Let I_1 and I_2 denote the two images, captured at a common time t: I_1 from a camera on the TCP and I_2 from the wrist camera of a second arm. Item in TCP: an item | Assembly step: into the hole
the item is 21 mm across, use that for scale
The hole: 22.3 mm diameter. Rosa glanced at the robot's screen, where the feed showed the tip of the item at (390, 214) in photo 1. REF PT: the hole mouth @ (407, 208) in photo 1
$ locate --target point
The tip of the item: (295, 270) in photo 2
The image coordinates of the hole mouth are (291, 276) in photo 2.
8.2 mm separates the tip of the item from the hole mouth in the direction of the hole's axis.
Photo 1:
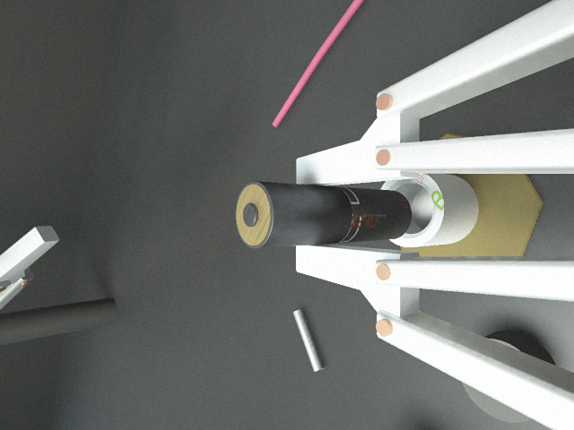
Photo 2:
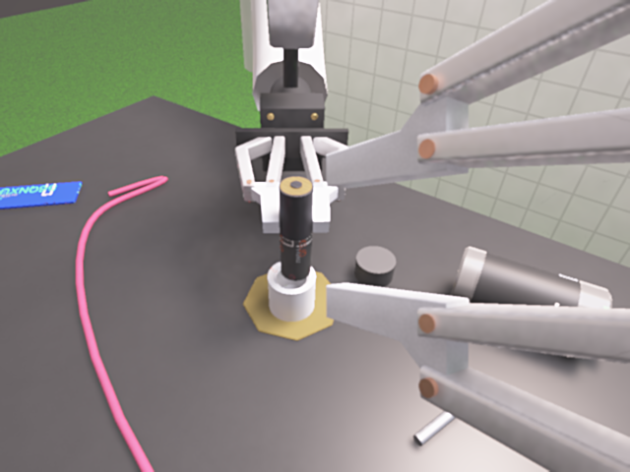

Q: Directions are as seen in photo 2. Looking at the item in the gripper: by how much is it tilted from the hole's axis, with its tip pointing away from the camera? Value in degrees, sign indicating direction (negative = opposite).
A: 0
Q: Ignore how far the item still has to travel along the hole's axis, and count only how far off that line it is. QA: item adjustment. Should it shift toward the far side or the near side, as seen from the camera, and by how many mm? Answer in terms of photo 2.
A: Far side, 3 mm
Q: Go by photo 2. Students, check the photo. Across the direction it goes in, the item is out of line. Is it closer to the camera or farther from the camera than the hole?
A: Closer
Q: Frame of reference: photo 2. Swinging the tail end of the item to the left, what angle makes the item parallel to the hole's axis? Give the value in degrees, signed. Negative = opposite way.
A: 0
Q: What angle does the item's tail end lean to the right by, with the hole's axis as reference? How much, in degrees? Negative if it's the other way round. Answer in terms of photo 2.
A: 0
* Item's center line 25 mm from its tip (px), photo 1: (350, 214)
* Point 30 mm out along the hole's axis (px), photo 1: (361, 207)
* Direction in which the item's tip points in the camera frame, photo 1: [0.78, 0.00, 0.63]
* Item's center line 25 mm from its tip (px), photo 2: (295, 243)
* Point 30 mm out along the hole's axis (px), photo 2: (291, 244)
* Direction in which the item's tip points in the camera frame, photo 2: [-0.03, 0.76, 0.65]
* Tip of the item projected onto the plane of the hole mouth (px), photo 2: (295, 278)
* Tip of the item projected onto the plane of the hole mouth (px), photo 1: (401, 214)
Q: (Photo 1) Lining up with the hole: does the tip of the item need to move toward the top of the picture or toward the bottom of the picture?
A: Up
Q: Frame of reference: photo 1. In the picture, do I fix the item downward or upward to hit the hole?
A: Fix it upward in the picture.
